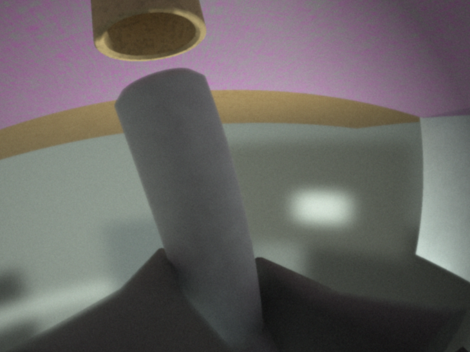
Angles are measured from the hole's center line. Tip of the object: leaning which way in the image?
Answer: Left
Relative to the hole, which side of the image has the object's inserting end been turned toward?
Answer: Left
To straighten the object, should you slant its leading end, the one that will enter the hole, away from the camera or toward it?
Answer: away
